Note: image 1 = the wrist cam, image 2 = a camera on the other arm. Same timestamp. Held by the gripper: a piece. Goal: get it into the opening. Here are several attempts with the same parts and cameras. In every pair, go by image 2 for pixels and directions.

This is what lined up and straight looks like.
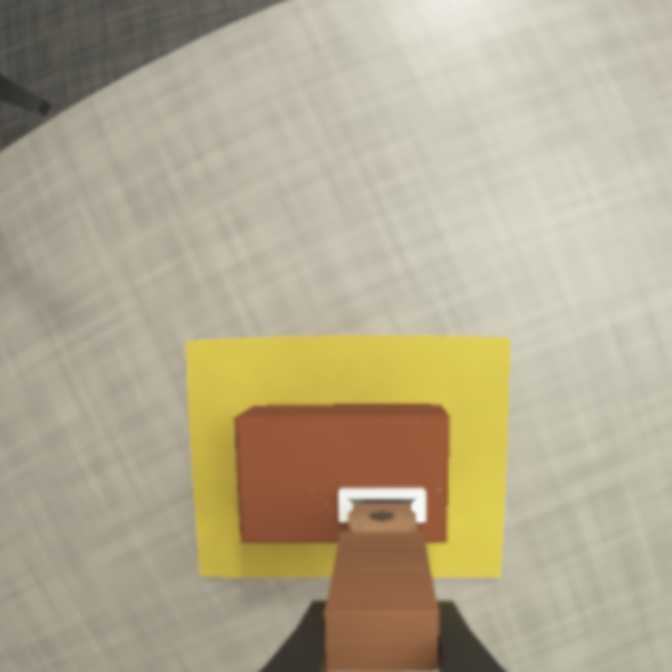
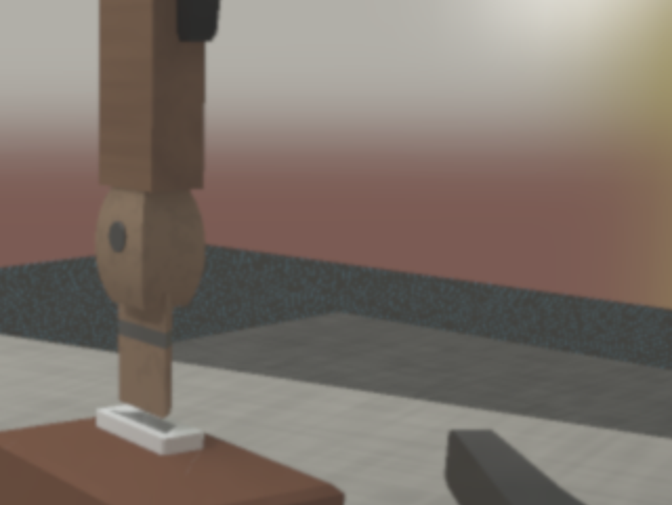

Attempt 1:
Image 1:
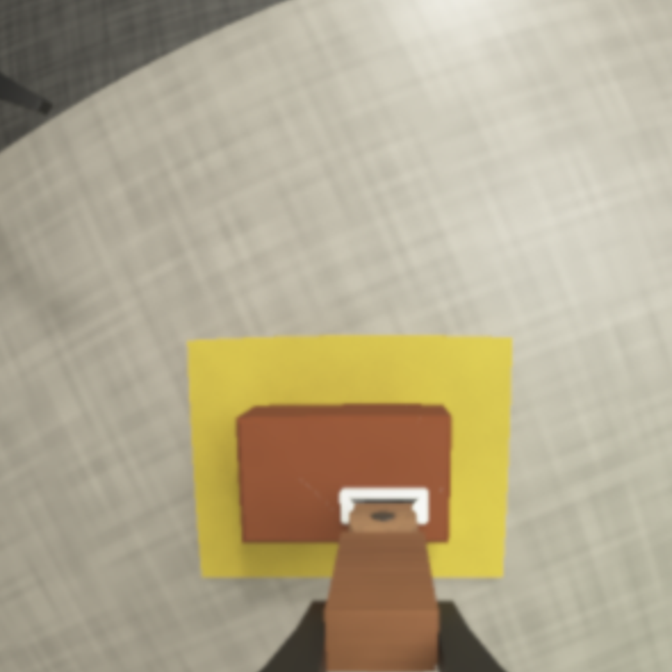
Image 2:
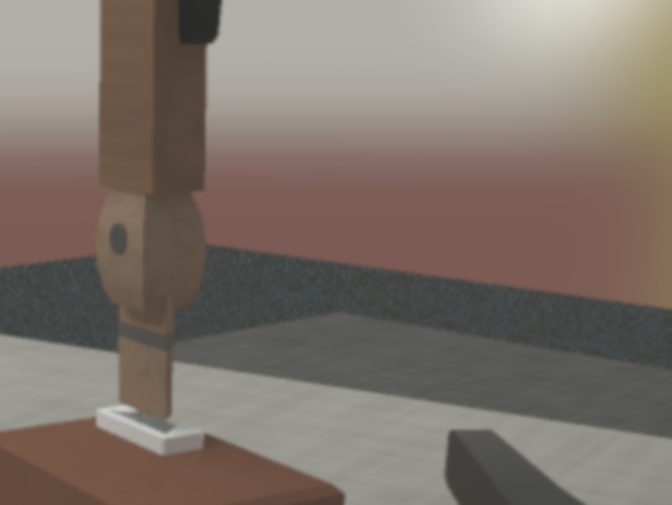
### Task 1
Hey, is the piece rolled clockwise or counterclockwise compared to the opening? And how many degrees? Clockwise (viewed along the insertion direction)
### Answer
0 degrees
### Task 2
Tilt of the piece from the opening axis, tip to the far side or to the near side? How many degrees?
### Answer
0 degrees
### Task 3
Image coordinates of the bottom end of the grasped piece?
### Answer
[148, 411]
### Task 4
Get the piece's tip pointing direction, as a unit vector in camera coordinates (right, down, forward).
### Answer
[0.01, 0.98, 0.21]
